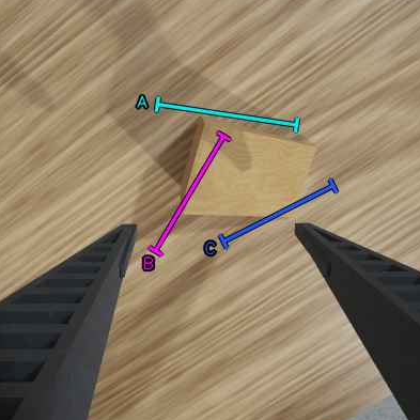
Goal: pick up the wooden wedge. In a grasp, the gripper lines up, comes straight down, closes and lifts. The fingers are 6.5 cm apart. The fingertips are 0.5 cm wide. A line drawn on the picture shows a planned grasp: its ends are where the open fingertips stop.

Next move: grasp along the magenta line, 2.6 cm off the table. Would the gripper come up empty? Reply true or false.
true
